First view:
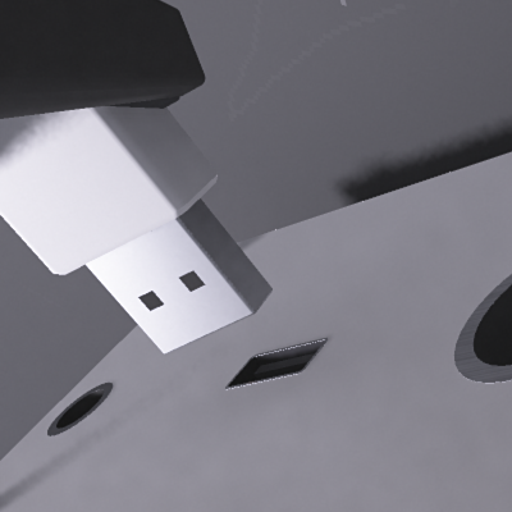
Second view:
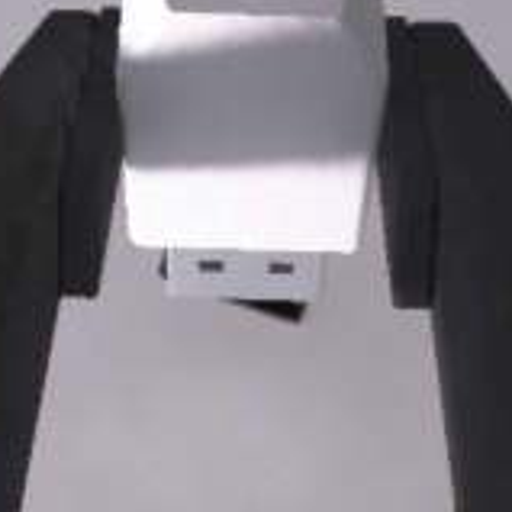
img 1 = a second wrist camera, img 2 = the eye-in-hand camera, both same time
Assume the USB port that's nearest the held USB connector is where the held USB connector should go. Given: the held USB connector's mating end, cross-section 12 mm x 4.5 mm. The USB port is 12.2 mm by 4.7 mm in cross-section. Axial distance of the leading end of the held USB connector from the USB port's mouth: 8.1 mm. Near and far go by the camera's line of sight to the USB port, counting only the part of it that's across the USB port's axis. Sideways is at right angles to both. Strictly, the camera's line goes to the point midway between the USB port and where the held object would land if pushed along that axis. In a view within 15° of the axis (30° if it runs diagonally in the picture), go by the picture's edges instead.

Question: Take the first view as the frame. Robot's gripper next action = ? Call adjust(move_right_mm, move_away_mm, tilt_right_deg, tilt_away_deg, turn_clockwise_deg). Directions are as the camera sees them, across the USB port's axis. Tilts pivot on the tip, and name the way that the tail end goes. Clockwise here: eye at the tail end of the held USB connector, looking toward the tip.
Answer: adjust(1.5, 2.7, -1, -2, 16)
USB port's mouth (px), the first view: [276, 363]
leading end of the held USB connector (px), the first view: [219, 322]
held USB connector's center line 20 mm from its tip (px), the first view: [83, 159]
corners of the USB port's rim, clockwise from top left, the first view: [252, 357], [326, 339], [301, 371], [226, 387]
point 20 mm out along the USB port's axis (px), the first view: [148, 217]
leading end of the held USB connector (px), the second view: [246, 269]
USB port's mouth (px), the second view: [237, 269]
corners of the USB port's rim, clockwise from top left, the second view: [179, 219], [313, 264], [298, 322], [160, 274]
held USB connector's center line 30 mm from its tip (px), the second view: [252, 64]
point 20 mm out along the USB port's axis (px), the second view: [241, 164]
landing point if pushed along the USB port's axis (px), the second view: [244, 308]
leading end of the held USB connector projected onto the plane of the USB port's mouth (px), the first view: [270, 379]
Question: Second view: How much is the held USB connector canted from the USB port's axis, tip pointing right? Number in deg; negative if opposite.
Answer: 1
